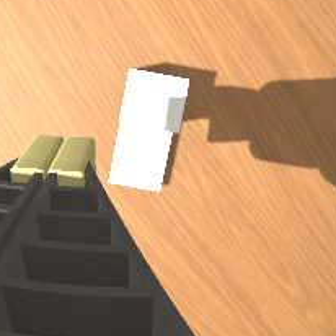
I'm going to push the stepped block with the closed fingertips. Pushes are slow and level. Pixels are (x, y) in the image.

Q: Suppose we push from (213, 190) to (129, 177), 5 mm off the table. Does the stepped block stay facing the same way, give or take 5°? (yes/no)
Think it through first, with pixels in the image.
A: In the image, it goes mostly left.
The center of mass is at (148, 116).
The push's line passes below the center of mass.
Pushing left, below the center of mass, turns it clockwise.
Answer: no
